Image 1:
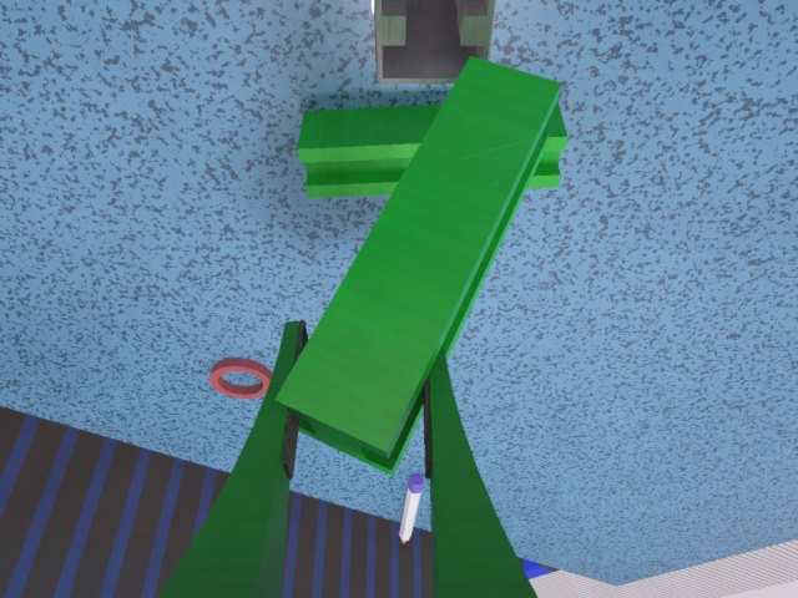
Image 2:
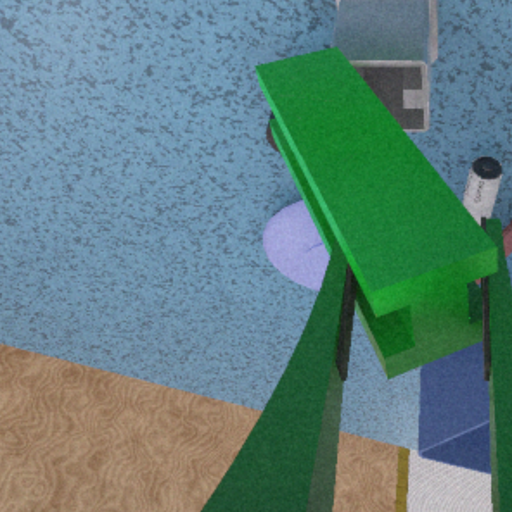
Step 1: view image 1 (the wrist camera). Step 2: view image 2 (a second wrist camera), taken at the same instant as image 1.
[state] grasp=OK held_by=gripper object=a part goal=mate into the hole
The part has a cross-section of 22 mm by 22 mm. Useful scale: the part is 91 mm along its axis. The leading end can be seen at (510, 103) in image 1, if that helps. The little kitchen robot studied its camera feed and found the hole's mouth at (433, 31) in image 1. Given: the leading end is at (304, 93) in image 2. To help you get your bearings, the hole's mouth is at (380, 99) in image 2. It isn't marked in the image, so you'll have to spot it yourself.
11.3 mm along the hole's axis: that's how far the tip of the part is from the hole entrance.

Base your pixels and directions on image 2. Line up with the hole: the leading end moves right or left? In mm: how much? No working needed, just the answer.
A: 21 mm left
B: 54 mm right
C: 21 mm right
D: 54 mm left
C
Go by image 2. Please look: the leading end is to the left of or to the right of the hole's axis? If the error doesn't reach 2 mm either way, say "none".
Left
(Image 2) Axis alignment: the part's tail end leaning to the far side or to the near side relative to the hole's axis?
Near side
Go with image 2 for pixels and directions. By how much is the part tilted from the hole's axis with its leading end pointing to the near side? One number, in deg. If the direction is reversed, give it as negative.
-20
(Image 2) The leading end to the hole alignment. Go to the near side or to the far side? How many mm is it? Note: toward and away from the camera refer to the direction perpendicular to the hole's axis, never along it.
Far side, 8 mm
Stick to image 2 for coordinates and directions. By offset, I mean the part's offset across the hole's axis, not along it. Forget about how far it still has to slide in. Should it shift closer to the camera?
No
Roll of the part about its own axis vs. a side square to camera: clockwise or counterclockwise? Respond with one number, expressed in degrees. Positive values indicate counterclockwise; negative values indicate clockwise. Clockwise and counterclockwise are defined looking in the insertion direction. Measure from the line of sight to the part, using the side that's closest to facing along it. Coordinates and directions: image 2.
-17
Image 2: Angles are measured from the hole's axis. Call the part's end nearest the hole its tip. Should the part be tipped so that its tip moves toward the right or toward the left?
Its tip should move toward the right.
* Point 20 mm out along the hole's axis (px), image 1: (437, 77)
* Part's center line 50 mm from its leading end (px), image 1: (426, 268)
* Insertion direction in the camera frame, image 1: [0.00, -0.77, 0.63]
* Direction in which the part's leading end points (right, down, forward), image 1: [0.43, -0.82, 0.38]
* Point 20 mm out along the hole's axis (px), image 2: (375, 147)
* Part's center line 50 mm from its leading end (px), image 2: (363, 189)
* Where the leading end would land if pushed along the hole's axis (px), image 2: (310, 66)
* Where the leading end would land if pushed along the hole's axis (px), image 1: (505, 78)
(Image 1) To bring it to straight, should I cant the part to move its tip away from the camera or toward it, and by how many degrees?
Tip away from the camera, 9°
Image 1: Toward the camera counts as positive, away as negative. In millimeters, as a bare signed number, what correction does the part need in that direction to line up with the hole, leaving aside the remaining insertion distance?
16
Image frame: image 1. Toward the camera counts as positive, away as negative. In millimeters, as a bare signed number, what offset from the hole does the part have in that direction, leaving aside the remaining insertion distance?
-16
